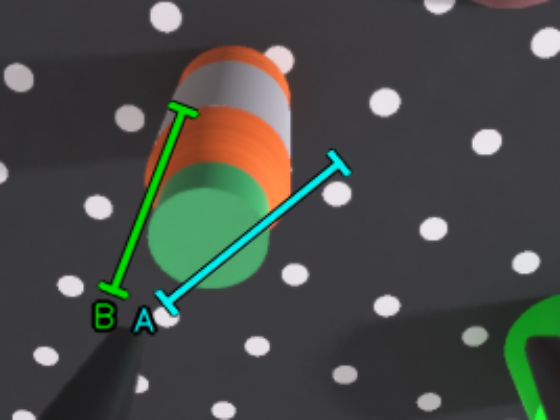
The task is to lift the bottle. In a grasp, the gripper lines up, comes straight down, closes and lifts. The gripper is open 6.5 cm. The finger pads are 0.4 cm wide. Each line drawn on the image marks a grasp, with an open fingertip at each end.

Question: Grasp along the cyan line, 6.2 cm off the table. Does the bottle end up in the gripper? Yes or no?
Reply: No
